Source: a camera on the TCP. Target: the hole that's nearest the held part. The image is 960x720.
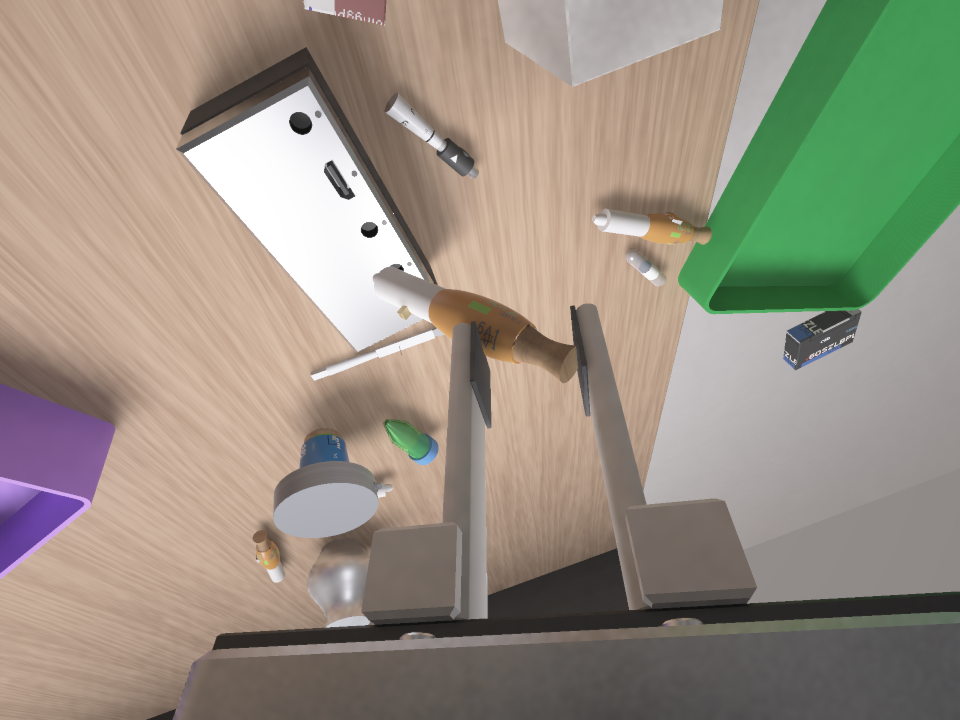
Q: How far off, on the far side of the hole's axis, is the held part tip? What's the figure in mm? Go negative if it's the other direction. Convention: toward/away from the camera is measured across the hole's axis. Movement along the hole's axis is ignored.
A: 2.3
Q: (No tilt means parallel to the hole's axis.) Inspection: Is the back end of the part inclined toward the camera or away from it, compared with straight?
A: The back end is inclined 6° toward the camera.
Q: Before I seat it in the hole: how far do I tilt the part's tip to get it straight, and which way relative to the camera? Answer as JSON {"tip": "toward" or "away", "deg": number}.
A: {"tip": "toward", "deg": 6}
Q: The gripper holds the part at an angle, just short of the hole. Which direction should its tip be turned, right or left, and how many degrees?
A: Right, 33 degrees
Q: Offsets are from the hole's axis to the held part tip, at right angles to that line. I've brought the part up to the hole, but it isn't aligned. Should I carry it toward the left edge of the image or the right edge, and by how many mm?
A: The right edge, 1.6 mm
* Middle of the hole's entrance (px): [369, 230]
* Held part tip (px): [376, 278]
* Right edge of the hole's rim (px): [378, 228]
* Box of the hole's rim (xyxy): [360, 221, 378, 238]
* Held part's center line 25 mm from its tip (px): [427, 300]
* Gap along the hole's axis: 28.5 mm
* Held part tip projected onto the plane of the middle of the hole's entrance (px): [366, 236]
